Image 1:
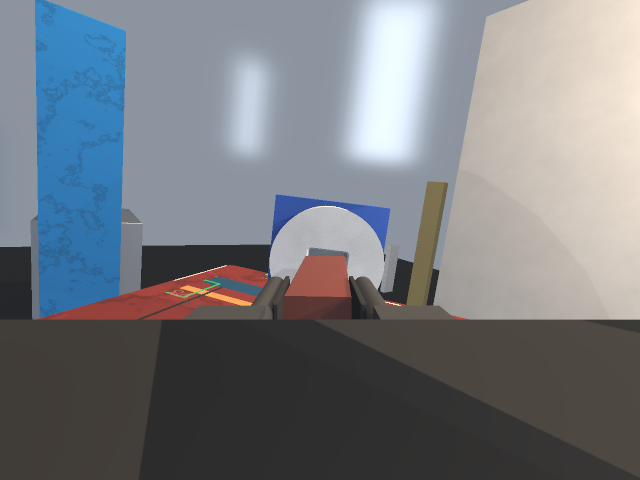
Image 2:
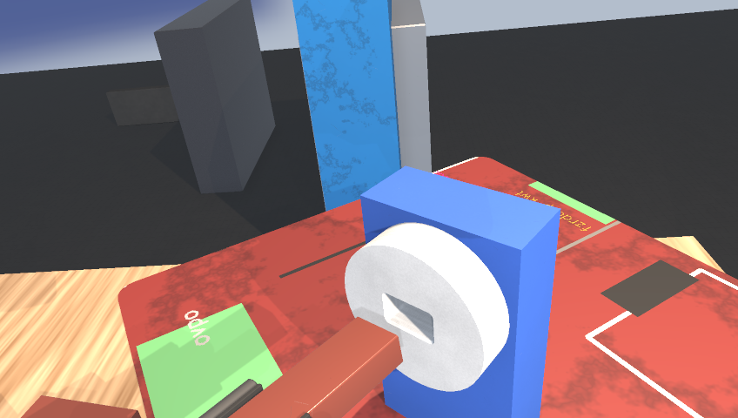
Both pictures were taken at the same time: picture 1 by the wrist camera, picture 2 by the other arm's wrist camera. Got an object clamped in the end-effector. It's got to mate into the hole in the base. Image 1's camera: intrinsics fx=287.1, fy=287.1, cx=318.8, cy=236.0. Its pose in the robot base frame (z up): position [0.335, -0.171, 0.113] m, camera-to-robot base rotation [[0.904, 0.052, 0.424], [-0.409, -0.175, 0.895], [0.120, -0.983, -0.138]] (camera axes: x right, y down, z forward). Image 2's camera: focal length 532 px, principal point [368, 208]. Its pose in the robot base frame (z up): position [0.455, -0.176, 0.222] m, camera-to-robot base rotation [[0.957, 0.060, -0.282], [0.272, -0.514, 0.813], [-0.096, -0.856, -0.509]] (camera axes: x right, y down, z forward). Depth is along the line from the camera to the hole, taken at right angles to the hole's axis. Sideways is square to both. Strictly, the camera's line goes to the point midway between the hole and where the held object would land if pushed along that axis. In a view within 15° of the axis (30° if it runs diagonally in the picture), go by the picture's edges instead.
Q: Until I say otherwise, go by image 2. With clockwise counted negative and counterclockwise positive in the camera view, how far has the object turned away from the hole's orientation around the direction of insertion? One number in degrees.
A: +6.9°

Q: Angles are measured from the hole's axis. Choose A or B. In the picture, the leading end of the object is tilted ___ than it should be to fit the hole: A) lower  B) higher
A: A

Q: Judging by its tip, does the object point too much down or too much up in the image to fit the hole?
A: down

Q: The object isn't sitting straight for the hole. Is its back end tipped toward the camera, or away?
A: Away

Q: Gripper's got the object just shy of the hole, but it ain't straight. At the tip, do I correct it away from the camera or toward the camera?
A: Away

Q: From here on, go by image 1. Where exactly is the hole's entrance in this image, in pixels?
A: [326, 262]

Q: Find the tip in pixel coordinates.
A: [325, 267]

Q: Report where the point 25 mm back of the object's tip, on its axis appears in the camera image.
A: [322, 280]

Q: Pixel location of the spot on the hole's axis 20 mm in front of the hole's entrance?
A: [327, 271]

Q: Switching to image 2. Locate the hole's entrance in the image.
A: [407, 318]

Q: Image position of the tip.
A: [379, 338]

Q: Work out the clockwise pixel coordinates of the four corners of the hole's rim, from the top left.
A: [383, 293], [430, 316], [432, 343], [386, 320]

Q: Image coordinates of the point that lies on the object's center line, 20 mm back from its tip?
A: [342, 370]

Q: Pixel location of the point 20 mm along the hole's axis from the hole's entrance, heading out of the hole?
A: [375, 348]

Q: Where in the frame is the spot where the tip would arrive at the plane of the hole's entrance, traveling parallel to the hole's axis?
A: [404, 315]

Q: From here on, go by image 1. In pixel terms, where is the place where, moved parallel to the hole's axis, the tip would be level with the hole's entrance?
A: [324, 261]
